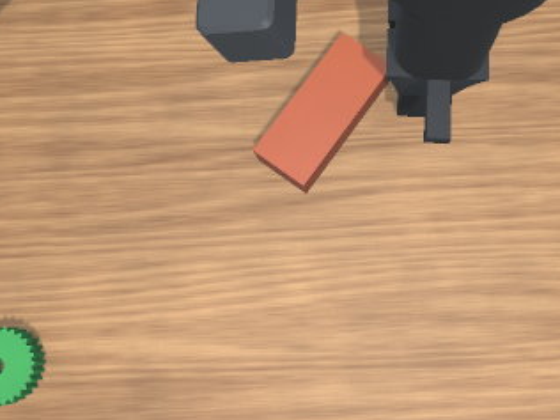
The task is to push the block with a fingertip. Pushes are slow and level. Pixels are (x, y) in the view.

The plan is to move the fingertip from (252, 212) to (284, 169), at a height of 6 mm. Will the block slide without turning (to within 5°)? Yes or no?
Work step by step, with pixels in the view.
In the view, it goes mostly up.
The center of mass is at (324, 113).
The push's line passes through the center of mass.
Pushing up, through the center of mass, slides it with almost no turn.
Answer: Yes
